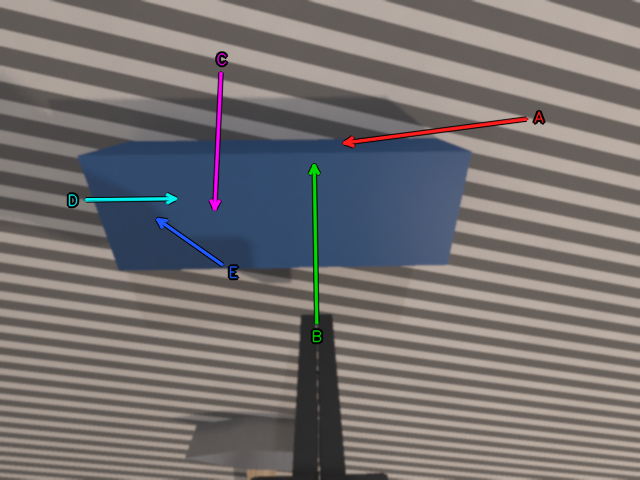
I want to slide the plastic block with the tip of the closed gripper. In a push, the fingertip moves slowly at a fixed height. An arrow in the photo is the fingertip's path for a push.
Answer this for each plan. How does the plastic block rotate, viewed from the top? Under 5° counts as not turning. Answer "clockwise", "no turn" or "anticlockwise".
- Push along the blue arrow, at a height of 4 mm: clockwise
